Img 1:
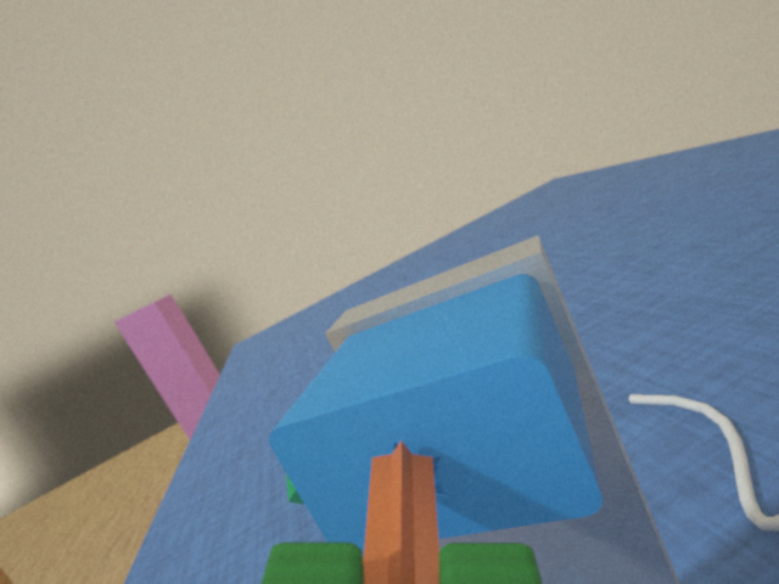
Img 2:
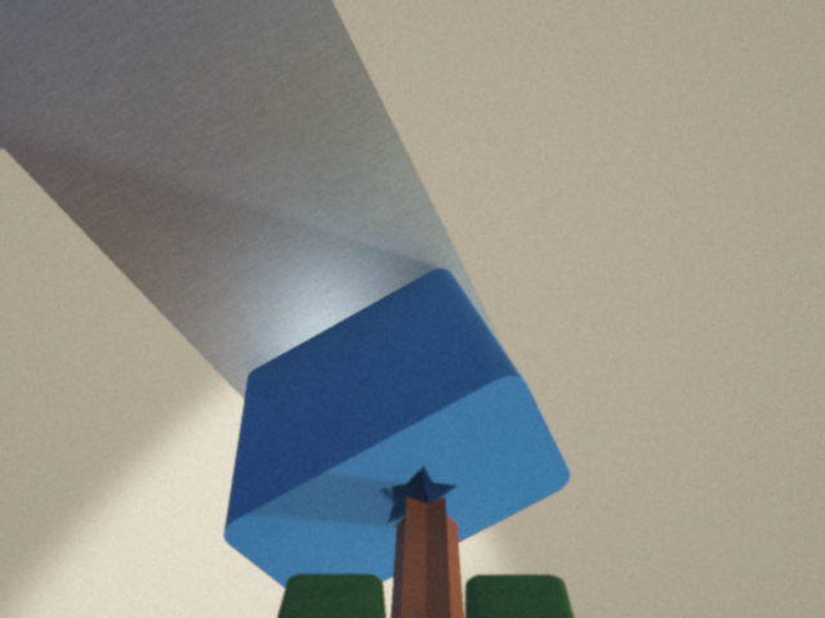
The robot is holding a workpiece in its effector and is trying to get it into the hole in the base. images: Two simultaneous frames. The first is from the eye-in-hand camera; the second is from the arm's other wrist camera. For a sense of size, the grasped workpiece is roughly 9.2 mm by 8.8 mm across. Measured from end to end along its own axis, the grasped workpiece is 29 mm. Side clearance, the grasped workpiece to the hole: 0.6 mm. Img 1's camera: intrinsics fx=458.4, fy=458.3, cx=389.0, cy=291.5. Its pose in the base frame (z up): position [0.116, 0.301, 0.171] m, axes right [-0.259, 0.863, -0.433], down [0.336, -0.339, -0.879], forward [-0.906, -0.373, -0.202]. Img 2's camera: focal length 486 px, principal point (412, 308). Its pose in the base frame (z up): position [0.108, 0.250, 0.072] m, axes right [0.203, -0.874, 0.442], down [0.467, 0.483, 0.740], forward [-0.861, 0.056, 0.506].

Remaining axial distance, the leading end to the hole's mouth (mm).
0.9 mm

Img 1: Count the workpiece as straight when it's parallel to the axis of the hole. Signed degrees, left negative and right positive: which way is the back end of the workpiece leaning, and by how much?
+14°

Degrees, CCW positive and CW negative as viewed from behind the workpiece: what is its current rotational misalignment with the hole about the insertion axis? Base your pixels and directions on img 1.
-25°

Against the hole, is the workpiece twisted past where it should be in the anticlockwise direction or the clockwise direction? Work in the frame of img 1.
clockwise

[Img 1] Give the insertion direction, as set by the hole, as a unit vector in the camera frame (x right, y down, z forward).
[0.26, -0.34, 0.91]

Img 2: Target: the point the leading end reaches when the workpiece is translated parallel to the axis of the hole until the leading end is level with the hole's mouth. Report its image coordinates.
(425, 509)

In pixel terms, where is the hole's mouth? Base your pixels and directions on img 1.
(412, 475)

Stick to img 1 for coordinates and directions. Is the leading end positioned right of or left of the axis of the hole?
left

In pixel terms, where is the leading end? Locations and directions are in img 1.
(402, 462)

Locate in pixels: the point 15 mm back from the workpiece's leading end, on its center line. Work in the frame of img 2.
(426, 611)

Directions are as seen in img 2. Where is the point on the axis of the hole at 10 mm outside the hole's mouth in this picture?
(432, 558)

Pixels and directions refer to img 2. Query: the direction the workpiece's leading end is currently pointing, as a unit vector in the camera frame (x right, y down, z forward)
[0.03, -0.41, 0.91]

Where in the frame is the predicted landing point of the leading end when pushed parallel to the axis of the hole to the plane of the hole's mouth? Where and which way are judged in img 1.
(403, 458)

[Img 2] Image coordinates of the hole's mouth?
(416, 497)

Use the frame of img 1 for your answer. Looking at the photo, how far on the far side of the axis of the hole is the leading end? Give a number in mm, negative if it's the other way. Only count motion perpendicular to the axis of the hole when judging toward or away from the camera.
-2.6

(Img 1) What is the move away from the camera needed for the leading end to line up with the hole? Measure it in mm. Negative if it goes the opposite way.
2.6

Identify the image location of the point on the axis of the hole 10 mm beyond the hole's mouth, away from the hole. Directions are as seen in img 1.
(396, 525)

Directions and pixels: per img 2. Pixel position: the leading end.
(426, 514)

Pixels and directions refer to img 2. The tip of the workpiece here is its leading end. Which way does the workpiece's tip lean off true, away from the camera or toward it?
Away
